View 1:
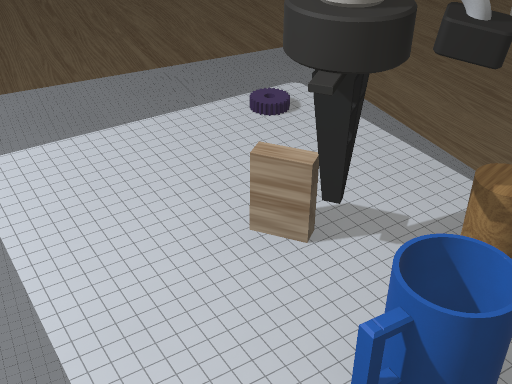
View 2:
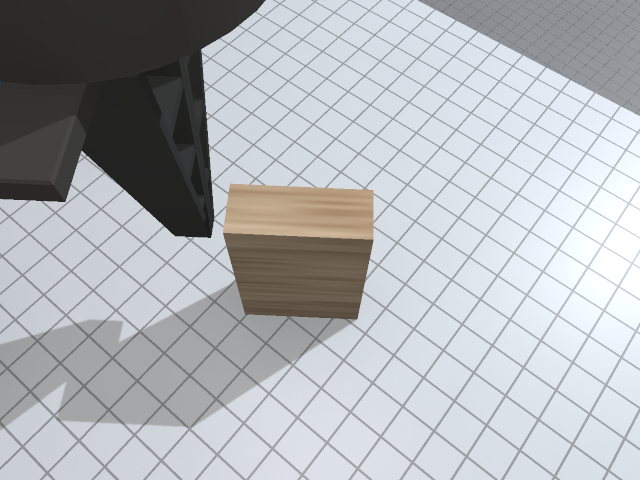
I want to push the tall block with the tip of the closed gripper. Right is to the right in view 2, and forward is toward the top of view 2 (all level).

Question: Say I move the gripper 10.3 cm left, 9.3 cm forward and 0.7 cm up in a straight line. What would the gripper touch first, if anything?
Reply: The mug
